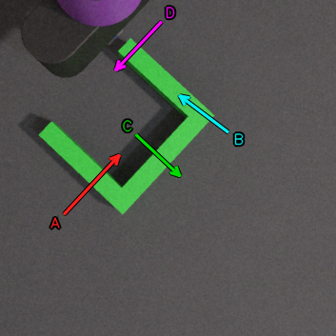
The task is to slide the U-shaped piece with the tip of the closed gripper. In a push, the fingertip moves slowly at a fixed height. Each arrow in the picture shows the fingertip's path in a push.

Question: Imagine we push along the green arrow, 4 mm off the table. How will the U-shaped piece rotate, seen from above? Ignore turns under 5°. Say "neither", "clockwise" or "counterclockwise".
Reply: neither
